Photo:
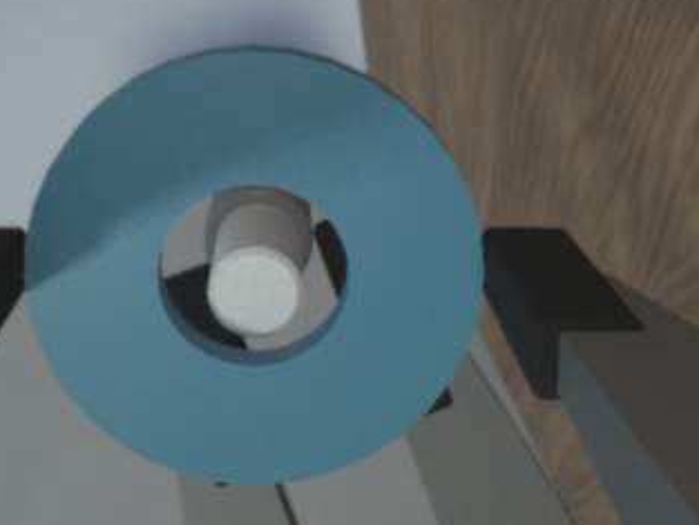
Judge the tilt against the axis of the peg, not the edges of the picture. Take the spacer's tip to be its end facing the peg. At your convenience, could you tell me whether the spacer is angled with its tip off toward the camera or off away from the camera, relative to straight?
Toward

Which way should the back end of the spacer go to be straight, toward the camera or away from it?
Toward the camera, by 2°.

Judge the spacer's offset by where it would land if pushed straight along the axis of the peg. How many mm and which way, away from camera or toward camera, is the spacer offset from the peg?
5 mm toward the camera.
